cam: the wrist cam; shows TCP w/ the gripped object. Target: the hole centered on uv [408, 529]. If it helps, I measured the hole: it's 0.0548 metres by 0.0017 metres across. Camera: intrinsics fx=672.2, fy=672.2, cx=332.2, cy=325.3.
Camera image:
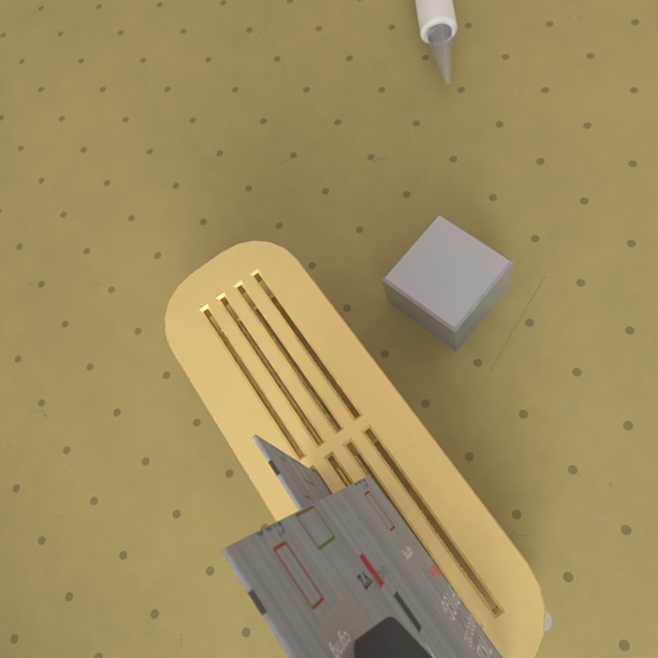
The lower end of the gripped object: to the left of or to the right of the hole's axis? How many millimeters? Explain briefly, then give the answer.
Tip at [436, 568], hole at [408, 529]
Gap along the axis ≈ 5.1 mm
Pushed straight in, it lands at [437, 568]
Its miss has a component of 27.2 px to the right
Scale that way ≈ 4.02 px/mm
Offset = 27.2 / 4.02 = 6.8 mm
So: right, 6.8 mm

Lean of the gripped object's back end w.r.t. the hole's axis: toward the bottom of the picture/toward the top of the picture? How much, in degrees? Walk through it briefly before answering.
Tip at [436, 568]
30 mm back along its center line: [418, 605]
If it were straight, that would be at [429, 568]
The difference has a component of 37.6 px toward the bottom of the picture
At about 5.42 px/mm, that's 37.6 / 5.42 = 6.9 mm
Its back end leans asin(6.9 / 30) = 13° that way, so its tip points toward the top of the picture
So: down, 13 degrees

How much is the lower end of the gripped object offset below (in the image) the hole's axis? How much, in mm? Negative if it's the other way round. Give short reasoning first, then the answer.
Tip at [436, 568], hole at [408, 529]
Gap along the axis ≈ 5.1 mm
Pushed straight in, it lands at [437, 568]
Its miss has a component of 39.1 px toward the bottom of the picture
Scale that way ≈ 4.21 px/mm
Offset = 39.1 / 4.21 = 9.3 mm
So: 9.3
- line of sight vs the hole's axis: 6 degrees
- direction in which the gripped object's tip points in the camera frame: [0.27, 0.10, 0.96]
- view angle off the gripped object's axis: 15 degrees
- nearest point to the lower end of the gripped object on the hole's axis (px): [406, 528]
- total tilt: 14 degrees
